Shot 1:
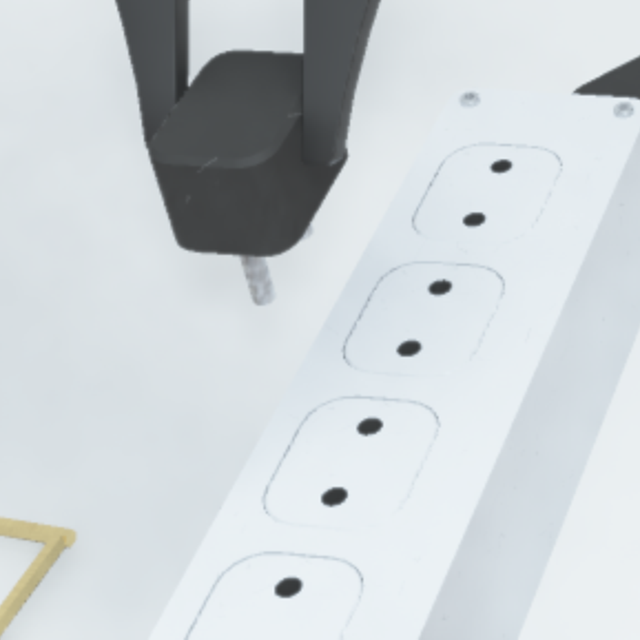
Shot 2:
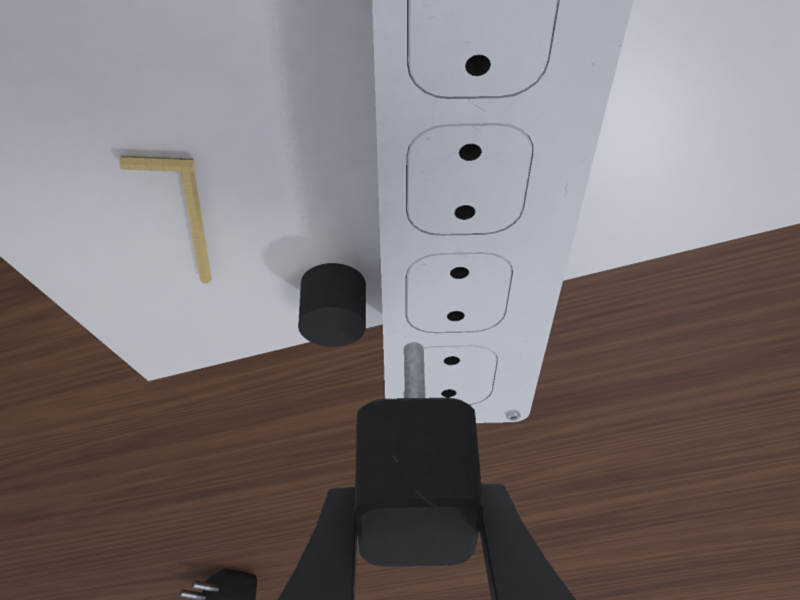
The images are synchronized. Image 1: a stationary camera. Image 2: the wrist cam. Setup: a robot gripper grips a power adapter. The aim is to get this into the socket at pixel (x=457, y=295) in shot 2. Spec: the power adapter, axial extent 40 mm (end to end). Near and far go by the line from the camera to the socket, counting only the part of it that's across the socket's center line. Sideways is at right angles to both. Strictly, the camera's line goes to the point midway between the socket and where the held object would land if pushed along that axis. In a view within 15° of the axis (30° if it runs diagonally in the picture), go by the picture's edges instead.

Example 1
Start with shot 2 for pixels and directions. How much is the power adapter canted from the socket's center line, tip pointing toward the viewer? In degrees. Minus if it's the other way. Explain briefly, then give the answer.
If it were straight, the power adapter would be seen about 57° from end-on
It's seen about 58° from end-on
Its rear end leans 58 - 57 = 1° away from the viewer, so its tip points toward the viewer
So: 1
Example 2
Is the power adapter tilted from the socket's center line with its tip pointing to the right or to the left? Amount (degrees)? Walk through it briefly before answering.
Tip at [413, 369]
30 mm back along its center line: [416, 492]
If it were straight, that would be at [418, 492]
The difference has a component of 1.7 px to the left
At about 4.85 px/mm, that's 1.7 / 4.85 = 0.4 mm
Its rear end leans asin(0.4 / 30) = 1° that way, so its tip points to the right
So: 1 degree right
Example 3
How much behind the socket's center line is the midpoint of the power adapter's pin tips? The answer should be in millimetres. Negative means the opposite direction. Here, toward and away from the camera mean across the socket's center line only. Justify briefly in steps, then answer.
Shot 2: tip at [413, 369], socket at [457, 295]
Shot 1: tip at [284, 266], socket at [352, 461]
Let g be the gap along the axis, d the offset away from shot 2's camera, and s the offset to the right in shot 2
s ≈ -12.3 mm
In shot 2 it looks 16.0 mm out along the axis: 0.79 g + 0.61 d + 0.02 s = 16.0
In shot 1 it looks 39.4 mm out along the axis: 0.73 g - 0.61 d - 0.3 s = 39.4
Solving: g = 34.2 mm, d = -17.6 mm
So: -17.6
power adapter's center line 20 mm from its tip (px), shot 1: [261, 186]
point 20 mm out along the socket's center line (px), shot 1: [333, 385]
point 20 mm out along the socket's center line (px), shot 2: [463, 356]
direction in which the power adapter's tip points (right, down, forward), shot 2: [-0.02, -0.80, 0.60]
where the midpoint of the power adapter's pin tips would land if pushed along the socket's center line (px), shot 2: [408, 256]
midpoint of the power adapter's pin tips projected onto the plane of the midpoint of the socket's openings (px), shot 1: [317, 396]
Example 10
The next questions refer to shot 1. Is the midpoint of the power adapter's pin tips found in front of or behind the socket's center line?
behind
